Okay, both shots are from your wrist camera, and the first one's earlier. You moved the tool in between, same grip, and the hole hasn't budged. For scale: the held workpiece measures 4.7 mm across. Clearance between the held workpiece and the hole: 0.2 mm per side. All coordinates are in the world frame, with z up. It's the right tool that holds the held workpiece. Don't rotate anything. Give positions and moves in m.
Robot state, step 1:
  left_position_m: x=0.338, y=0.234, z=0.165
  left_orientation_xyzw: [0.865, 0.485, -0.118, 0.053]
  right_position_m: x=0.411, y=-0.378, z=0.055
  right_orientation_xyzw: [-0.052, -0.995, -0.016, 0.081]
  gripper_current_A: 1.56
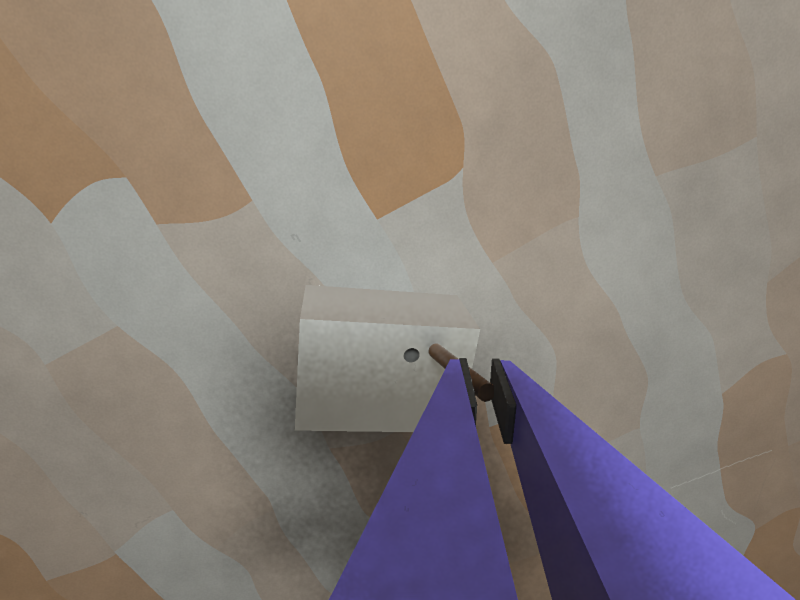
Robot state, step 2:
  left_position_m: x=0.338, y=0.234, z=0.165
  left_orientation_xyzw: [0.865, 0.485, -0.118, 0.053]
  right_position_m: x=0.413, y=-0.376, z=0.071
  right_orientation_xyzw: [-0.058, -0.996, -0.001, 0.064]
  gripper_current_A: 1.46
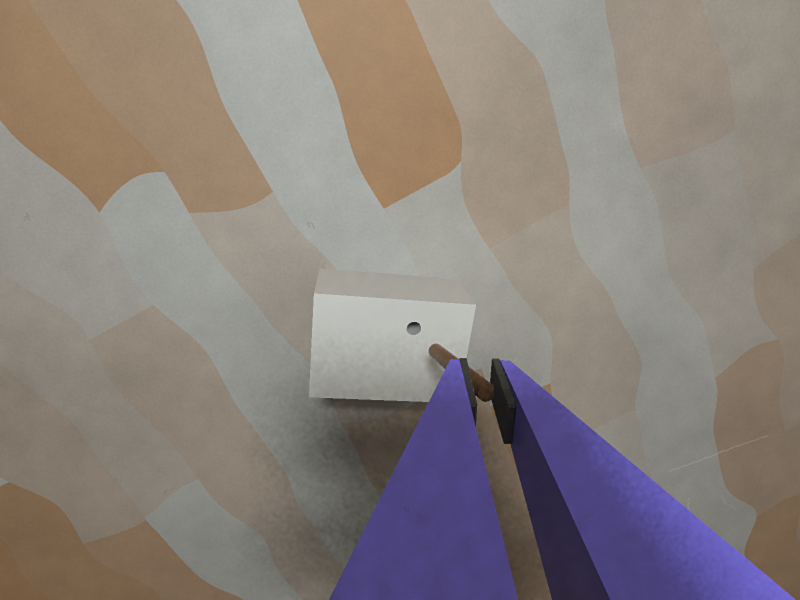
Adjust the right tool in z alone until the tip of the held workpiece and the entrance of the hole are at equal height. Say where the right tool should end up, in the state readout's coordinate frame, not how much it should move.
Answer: x=0.413, y=-0.376, z=0.054
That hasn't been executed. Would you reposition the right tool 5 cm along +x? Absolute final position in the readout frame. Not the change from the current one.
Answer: x=0.463, y=-0.376, z=0.071
